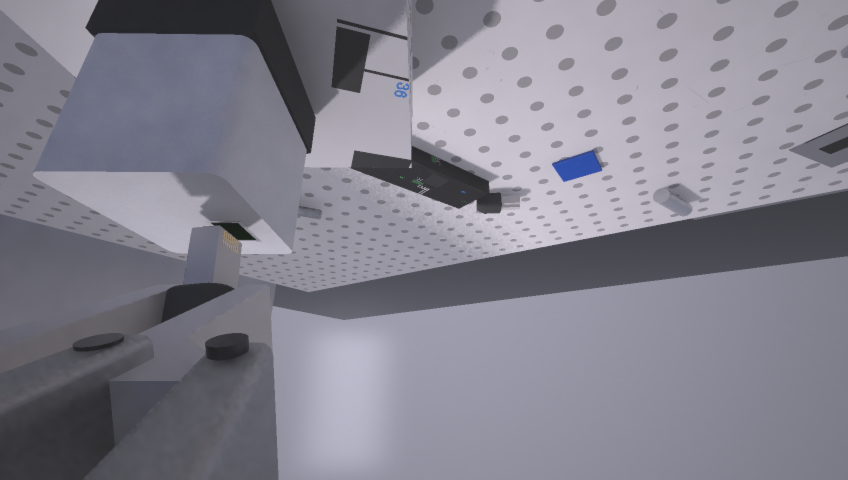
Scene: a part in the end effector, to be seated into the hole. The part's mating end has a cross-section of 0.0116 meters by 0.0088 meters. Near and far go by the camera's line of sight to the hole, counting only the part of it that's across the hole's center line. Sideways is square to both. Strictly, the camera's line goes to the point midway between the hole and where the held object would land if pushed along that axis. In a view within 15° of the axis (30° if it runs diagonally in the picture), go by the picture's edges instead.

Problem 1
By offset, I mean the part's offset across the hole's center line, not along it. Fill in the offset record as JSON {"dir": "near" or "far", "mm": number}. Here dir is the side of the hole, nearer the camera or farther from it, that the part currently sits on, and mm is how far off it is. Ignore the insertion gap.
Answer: {"dir": "near", "mm": 5.1}

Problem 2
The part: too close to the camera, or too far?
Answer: Too close

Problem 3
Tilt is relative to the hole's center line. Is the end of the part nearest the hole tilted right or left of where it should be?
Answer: left

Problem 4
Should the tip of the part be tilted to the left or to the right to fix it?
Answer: The tip should be tilted to the right.

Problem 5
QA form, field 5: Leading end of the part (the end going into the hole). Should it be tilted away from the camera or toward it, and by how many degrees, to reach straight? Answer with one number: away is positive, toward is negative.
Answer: -3°

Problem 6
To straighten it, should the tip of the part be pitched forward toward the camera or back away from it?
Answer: The tip should be pitched forward toward the camera.

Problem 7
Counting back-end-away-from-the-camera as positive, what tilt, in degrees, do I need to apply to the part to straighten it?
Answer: 3 degrees

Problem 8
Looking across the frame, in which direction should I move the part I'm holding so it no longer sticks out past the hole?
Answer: To the right.

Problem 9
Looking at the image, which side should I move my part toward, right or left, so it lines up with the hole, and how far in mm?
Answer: Right, 3.5 mm
